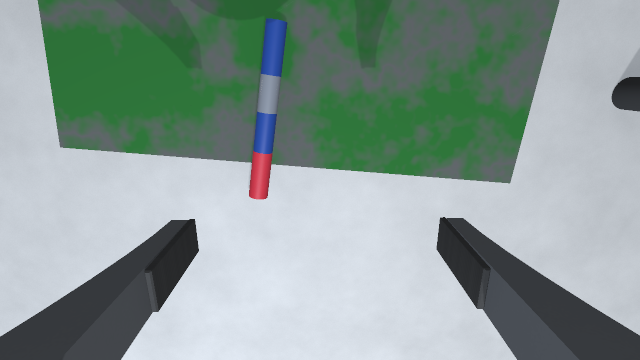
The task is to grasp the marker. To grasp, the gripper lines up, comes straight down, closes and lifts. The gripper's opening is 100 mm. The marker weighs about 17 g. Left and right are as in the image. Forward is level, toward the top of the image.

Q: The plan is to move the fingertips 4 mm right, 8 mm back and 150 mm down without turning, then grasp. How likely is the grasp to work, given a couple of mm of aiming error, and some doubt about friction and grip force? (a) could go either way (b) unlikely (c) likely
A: b

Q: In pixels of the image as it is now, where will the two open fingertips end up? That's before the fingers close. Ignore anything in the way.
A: [263, 162] and [381, 161]

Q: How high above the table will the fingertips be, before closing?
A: 5 mm
